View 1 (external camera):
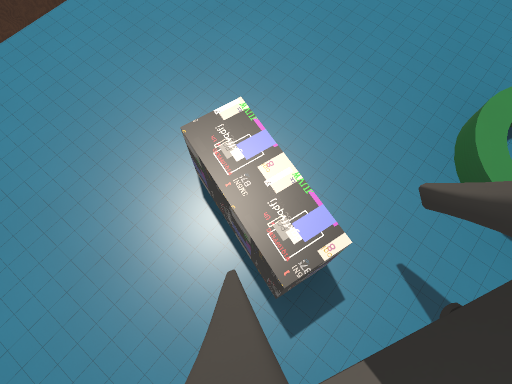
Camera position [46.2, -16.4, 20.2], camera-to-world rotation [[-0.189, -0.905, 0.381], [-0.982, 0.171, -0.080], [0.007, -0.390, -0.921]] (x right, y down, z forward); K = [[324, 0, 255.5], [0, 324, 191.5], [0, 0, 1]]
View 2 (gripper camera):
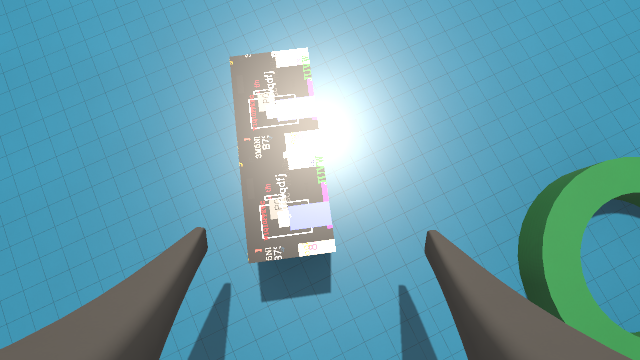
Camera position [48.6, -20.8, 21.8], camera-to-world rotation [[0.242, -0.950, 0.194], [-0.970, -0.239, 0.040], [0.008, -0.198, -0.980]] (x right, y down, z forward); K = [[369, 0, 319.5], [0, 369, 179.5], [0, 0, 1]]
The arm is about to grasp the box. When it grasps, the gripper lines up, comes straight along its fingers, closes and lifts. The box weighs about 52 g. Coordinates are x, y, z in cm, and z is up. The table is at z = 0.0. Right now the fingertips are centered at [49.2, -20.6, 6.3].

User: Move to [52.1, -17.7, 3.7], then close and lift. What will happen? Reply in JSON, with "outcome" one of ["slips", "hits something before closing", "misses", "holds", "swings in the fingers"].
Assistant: {"outcome": "holds"}

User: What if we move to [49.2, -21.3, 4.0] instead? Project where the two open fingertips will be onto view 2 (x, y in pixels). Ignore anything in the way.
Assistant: [233, 243] and [424, 246]

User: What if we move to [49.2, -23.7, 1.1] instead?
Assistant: [287, 256] and [452, 258]

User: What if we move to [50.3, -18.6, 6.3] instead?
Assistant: [169, 201] and [384, 204]

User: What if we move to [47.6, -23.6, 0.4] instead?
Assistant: [280, 284] and [441, 286]
